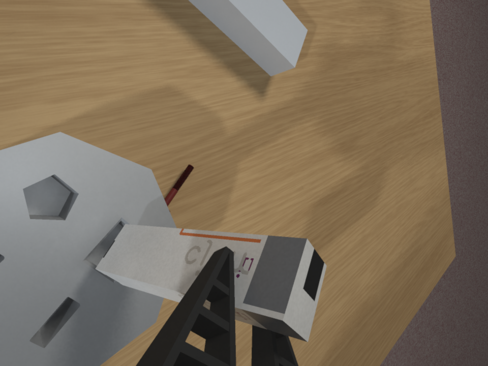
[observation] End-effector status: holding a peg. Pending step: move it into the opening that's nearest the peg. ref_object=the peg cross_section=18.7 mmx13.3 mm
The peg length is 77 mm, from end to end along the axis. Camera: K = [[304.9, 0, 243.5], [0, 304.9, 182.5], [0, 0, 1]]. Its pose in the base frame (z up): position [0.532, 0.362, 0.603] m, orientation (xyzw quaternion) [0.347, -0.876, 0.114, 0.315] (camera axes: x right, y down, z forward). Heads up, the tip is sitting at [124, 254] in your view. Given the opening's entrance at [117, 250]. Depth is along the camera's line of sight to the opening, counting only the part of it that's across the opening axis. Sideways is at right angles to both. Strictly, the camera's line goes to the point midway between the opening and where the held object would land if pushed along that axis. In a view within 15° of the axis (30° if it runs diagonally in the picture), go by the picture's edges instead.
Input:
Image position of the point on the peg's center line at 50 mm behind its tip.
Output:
[221, 273]
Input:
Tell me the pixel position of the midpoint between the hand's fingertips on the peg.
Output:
[244, 268]
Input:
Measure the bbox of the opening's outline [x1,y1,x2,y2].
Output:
[86, 220, 146, 279]
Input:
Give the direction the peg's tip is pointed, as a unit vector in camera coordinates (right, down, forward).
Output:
[-0.79, 0.04, 0.62]
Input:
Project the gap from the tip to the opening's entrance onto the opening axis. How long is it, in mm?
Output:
8.0 mm
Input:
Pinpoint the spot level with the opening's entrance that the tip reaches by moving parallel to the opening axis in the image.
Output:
[117, 250]
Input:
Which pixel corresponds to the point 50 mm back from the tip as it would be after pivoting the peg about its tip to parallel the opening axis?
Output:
[188, 293]
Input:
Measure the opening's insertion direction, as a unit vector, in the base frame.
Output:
[0.00, 0.00, -1.00]
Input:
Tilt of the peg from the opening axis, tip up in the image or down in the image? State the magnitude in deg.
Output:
Down, 10°
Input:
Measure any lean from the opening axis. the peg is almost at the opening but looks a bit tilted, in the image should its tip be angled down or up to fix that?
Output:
its tip should be angled up.
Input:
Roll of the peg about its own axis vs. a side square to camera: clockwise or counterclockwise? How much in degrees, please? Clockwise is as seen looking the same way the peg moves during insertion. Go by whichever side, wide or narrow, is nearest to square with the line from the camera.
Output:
Clockwise, 19°
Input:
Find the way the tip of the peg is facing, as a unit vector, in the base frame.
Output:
[0.12, 0.19, -0.97]
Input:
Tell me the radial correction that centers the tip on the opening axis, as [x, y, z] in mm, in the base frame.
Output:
[0.0, -0.2, 0.0]
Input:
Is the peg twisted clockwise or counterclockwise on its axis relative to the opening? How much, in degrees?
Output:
Counterclockwise, 4°
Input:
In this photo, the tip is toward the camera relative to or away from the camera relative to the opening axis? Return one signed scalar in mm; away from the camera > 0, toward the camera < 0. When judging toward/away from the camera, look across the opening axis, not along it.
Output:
0.0
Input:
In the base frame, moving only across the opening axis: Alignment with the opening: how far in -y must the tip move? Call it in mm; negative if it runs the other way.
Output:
0.2
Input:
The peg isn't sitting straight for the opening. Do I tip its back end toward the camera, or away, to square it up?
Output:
Toward
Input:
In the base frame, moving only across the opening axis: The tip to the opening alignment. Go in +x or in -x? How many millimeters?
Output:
0.0 mm
